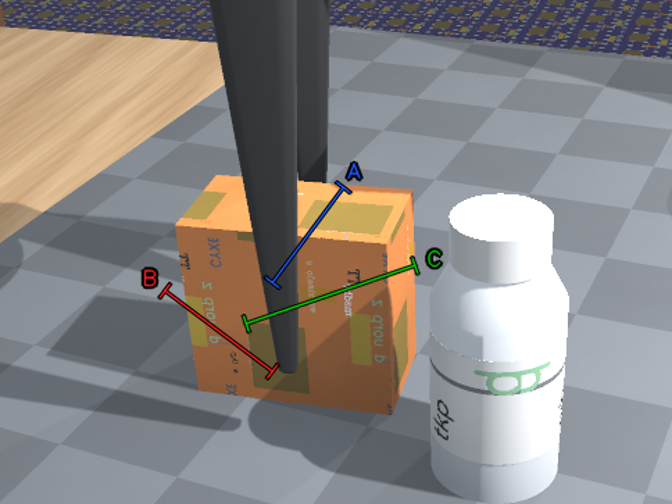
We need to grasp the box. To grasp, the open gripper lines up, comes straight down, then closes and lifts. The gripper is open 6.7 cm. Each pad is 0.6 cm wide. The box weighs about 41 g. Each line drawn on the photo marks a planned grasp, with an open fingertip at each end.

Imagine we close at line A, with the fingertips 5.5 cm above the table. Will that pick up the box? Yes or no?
Yes
